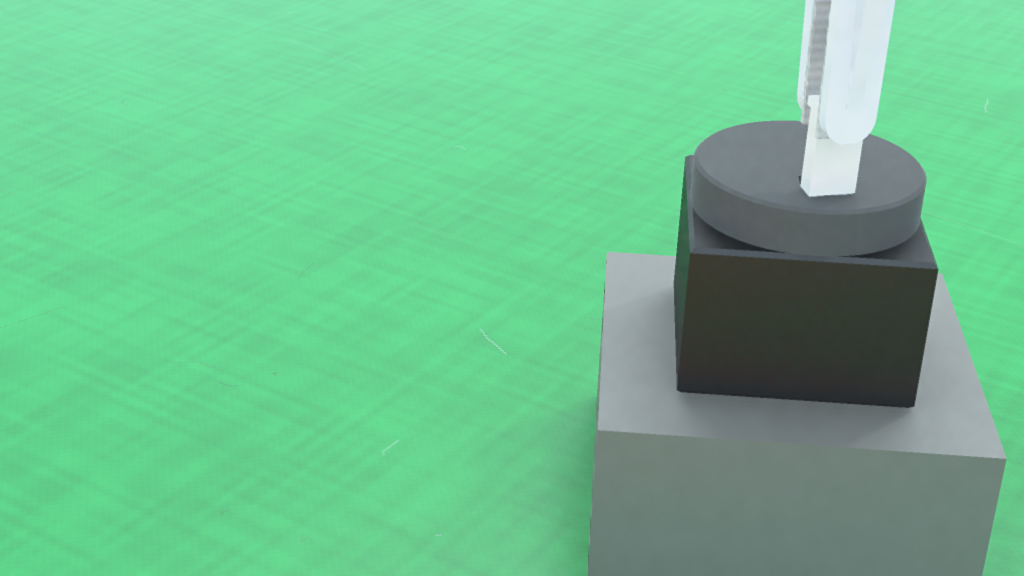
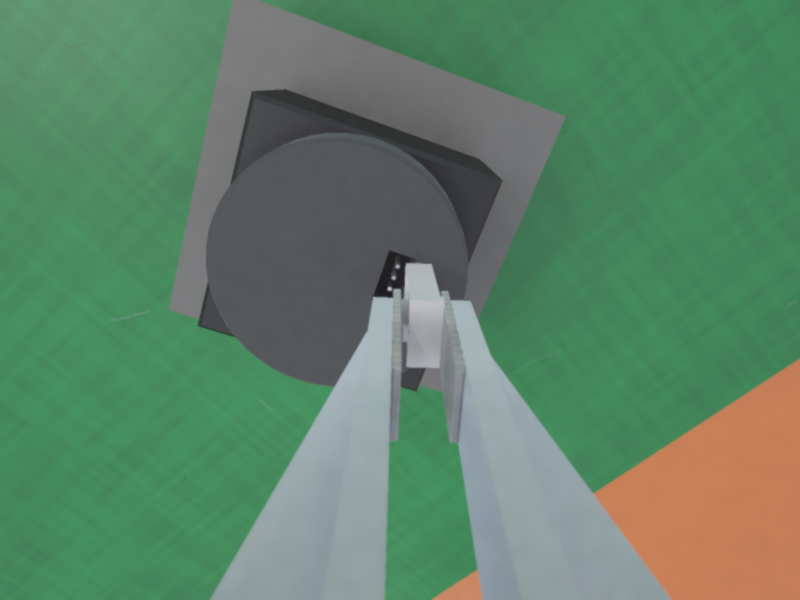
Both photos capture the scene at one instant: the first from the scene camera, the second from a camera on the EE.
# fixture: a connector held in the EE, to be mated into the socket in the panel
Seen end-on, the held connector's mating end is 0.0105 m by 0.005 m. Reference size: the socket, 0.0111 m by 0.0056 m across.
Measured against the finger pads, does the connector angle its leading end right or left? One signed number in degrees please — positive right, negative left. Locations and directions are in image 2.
-2
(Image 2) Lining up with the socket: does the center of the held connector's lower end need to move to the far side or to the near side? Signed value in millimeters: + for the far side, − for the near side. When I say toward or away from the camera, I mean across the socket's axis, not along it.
-1.8
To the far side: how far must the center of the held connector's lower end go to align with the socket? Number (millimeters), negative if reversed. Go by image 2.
-1.8
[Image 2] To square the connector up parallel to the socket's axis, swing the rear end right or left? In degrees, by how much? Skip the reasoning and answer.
left, 2°
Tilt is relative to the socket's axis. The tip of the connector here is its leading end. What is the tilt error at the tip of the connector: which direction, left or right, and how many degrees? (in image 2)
Left, 2°
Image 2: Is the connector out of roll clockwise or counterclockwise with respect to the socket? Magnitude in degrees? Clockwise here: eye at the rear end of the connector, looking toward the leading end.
counterclockwise, 17°
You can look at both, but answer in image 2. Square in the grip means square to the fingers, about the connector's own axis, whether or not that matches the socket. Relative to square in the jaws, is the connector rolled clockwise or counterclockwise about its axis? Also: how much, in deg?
0°
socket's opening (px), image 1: (825, 182)
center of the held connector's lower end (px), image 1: (827, 190)
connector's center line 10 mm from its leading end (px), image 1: (833, 148)
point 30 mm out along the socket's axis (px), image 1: (842, 52)
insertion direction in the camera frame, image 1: [-0.04, 0.89, 0.46]
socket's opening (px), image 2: (393, 280)
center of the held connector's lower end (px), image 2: (417, 288)
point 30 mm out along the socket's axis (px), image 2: (392, 348)
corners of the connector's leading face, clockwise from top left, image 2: (405, 262), (431, 263), (428, 312), (403, 312)
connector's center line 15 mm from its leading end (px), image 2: (422, 319)
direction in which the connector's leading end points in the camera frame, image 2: [-0.03, -0.37, 0.93]
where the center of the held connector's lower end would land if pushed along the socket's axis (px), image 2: (417, 287)
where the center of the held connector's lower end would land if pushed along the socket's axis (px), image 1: (827, 191)
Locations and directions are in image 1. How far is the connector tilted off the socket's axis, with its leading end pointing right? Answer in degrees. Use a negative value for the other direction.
0
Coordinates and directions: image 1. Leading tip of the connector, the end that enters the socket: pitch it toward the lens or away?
Toward the lens
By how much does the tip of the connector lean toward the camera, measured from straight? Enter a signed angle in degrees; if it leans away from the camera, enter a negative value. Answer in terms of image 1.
-2°
